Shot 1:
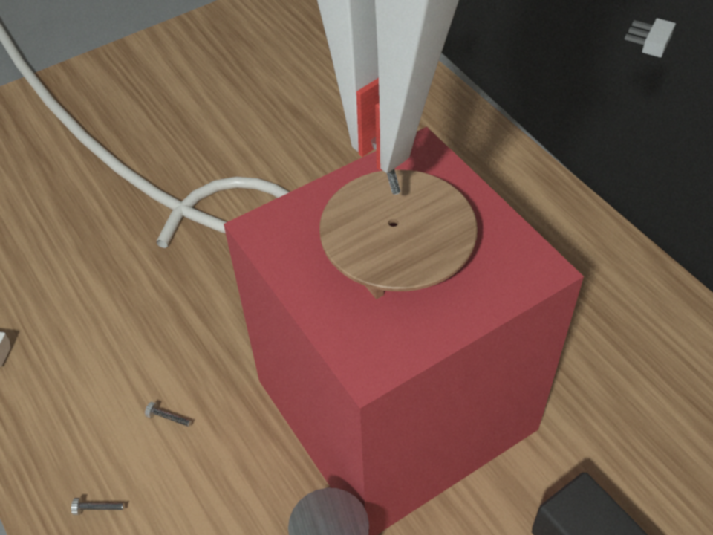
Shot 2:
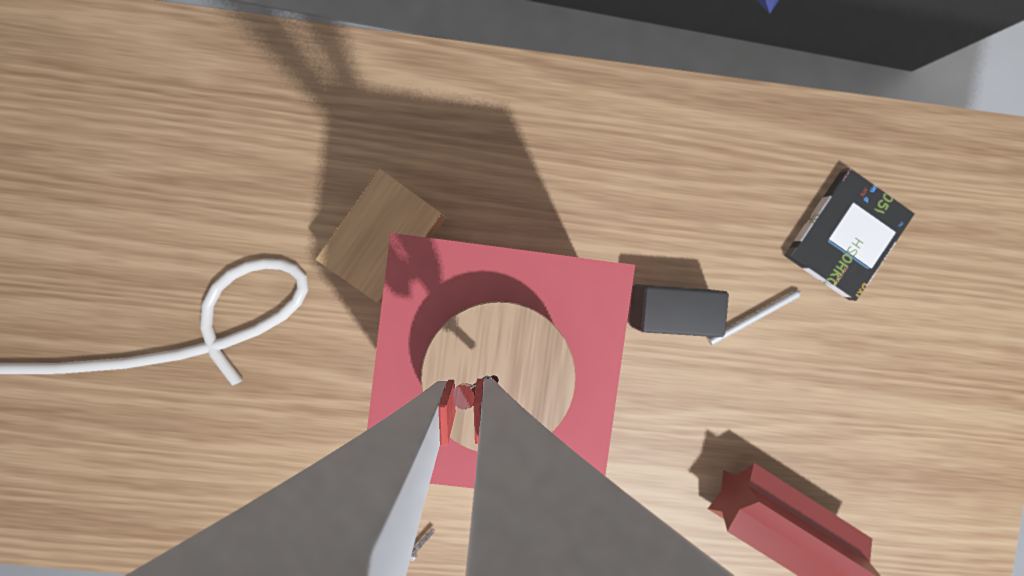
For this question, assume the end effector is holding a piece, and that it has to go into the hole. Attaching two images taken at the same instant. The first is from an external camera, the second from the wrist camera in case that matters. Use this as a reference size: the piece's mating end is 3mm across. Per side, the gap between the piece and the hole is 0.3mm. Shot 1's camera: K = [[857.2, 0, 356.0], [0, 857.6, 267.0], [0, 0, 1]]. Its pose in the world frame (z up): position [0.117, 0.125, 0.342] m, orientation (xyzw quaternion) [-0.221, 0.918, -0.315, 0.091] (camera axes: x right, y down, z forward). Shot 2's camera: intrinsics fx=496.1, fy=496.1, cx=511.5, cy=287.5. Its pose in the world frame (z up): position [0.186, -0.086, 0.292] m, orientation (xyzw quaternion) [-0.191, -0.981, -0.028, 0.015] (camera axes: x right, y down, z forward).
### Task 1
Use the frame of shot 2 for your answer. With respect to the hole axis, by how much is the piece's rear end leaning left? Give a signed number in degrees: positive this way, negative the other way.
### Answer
+19

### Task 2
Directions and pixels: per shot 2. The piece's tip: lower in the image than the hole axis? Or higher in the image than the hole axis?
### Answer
Higher

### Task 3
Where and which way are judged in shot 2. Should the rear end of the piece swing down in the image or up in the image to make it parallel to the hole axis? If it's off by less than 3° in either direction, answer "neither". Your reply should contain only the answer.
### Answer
neither

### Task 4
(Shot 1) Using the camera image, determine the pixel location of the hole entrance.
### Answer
[393, 222]

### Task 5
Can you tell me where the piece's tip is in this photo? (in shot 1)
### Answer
[396, 192]

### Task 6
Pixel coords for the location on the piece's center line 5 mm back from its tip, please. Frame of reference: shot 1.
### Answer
[393, 179]

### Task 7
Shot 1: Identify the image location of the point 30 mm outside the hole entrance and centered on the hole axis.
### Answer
[393, 159]

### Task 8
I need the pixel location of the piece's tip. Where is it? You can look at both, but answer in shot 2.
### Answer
[487, 379]

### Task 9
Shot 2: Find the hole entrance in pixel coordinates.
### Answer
[493, 380]

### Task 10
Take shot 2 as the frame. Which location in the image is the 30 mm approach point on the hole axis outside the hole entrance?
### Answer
[493, 405]

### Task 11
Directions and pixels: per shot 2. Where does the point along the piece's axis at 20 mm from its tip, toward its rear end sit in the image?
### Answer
[464, 396]

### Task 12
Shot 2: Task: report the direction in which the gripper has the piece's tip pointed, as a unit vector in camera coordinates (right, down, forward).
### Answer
[0.29, -0.06, 0.96]

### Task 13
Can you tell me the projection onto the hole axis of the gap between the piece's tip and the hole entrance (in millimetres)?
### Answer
12 mm

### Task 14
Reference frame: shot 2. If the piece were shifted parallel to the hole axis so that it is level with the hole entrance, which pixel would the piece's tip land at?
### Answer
[488, 371]

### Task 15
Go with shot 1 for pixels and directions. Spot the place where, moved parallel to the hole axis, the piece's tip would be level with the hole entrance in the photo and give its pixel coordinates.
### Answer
[396, 215]
